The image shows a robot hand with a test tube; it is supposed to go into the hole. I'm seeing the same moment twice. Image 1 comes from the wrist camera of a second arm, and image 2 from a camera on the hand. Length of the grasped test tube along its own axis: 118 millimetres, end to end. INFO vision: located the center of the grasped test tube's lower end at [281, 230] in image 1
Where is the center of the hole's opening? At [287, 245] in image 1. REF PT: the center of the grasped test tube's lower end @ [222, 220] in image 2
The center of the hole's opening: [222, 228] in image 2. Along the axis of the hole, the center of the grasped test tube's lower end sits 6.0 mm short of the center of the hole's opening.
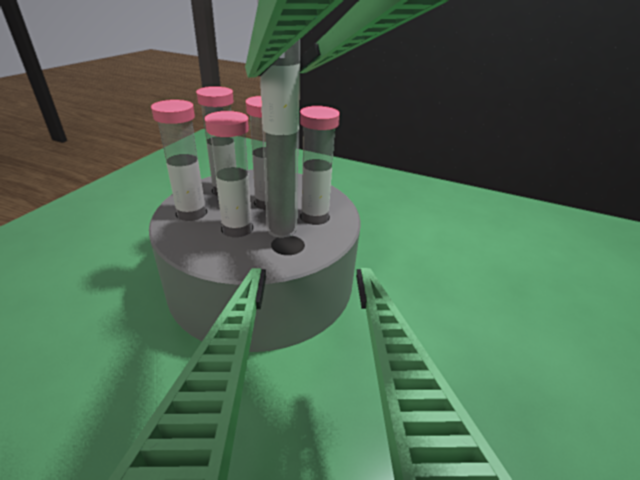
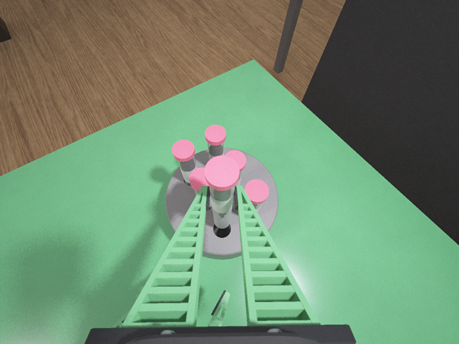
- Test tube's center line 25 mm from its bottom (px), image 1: [281, 191]
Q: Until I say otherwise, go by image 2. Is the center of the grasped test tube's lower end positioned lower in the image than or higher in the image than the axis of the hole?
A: Higher
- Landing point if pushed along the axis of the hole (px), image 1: [282, 238]
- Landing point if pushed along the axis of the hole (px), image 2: [222, 222]
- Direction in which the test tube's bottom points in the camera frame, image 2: [-0.02, 0.45, 0.89]
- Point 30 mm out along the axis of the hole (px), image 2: [222, 221]
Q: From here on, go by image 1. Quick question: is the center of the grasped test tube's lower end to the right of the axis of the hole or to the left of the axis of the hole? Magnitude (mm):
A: 3 mm left
